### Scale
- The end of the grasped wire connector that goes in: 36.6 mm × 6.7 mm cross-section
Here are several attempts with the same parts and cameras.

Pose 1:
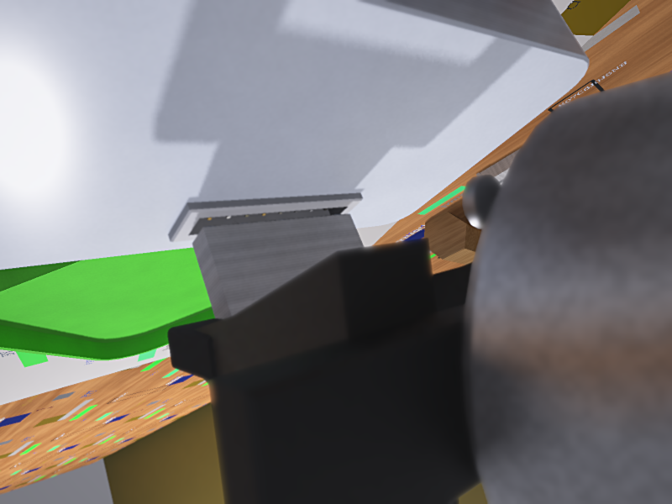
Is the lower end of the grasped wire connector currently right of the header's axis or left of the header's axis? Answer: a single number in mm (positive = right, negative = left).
0.0
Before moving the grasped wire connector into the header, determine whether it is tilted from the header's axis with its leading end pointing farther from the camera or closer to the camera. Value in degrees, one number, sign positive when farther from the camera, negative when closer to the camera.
0
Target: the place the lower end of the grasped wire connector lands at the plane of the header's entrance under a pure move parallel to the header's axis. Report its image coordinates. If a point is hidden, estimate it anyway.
(274, 219)

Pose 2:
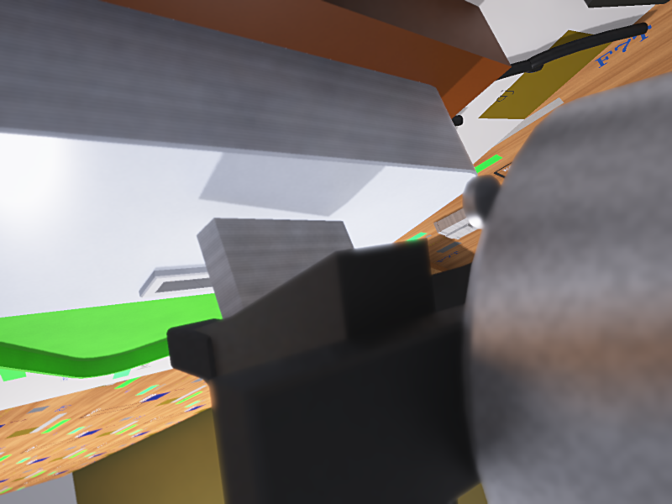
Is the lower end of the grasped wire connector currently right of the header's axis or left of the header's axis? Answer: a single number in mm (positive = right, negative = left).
15.0
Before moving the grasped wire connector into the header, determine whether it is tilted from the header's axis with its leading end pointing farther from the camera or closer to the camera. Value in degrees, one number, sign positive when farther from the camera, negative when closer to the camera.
-1
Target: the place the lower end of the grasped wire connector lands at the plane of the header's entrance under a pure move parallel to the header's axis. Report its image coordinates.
(275, 220)

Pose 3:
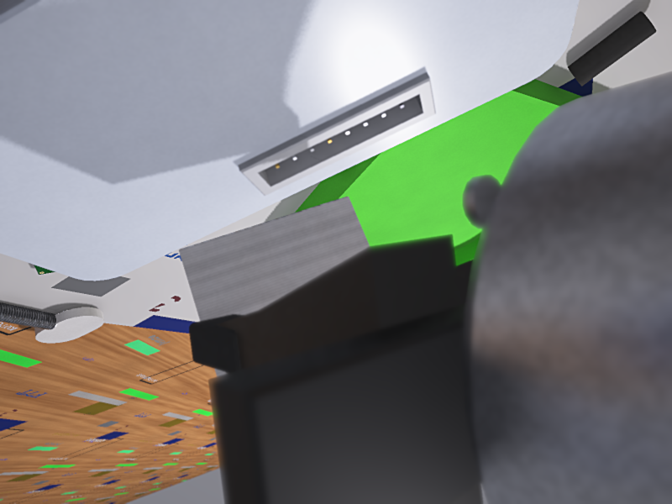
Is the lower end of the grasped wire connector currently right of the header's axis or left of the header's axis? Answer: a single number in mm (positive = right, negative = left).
-21.1
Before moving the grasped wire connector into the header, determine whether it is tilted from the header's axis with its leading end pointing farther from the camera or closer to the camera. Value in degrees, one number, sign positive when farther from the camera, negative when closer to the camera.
-6
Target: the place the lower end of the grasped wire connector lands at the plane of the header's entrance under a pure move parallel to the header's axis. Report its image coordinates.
(253, 188)

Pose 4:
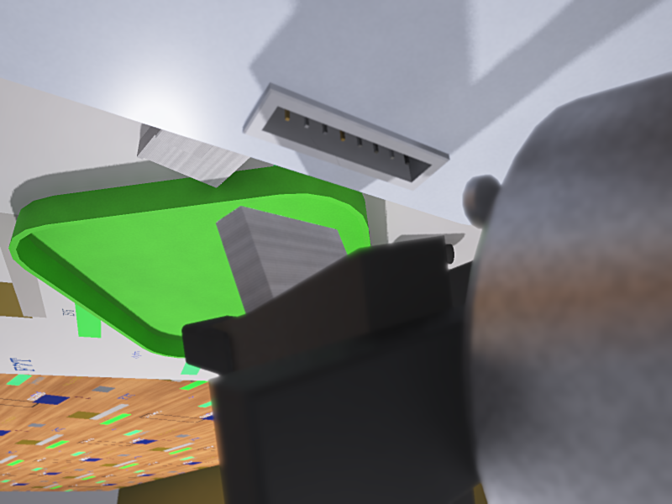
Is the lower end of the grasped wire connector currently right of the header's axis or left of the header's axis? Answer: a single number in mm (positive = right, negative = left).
-15.3
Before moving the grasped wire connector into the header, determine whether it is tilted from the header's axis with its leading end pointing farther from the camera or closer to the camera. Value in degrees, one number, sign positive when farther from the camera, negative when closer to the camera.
-12
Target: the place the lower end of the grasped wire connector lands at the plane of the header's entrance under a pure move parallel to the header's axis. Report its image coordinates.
(283, 191)

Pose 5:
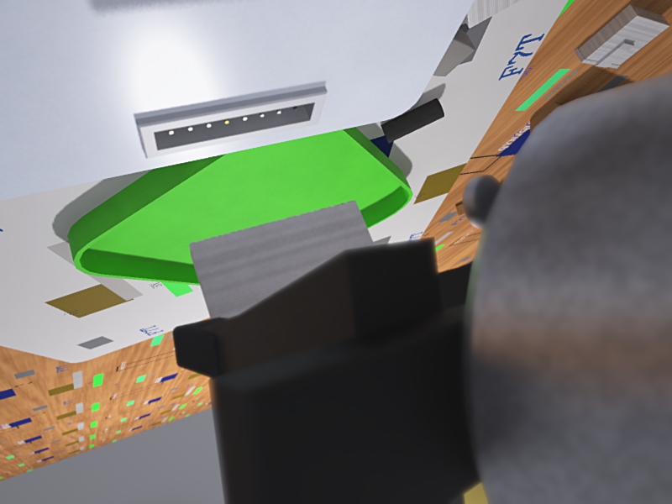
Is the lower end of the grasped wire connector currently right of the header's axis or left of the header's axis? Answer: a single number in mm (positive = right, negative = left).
0.0
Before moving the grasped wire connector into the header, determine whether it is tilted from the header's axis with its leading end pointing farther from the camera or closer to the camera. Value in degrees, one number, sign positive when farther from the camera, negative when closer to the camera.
0
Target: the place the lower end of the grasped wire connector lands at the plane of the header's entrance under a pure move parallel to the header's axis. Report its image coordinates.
(237, 126)

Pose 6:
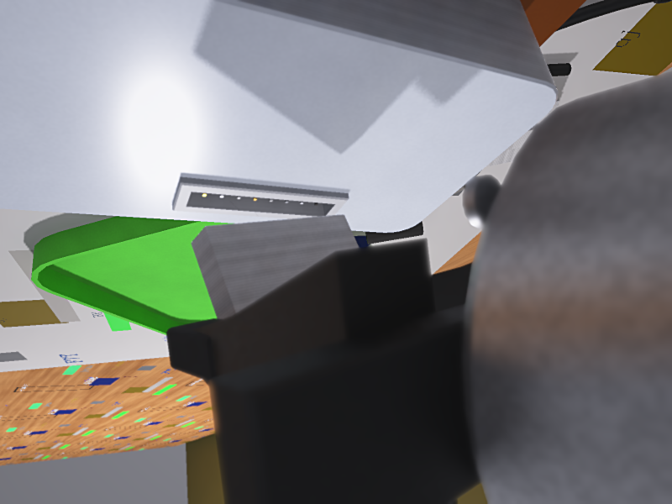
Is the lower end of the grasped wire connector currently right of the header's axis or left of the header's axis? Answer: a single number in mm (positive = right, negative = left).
1.9
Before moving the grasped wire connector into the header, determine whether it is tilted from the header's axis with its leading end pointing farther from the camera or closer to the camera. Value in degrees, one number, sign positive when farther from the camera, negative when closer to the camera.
-6
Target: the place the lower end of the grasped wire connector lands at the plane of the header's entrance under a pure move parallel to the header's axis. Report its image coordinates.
(268, 172)

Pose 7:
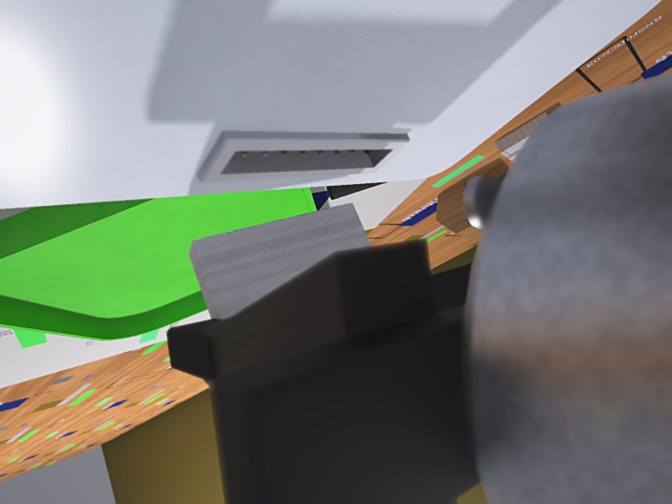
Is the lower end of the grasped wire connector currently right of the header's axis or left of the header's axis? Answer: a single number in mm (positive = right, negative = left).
-12.4
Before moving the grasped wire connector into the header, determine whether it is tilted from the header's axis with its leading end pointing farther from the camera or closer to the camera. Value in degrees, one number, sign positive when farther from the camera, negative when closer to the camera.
-2
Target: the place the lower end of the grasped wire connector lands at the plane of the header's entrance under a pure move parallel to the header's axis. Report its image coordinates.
(267, 207)
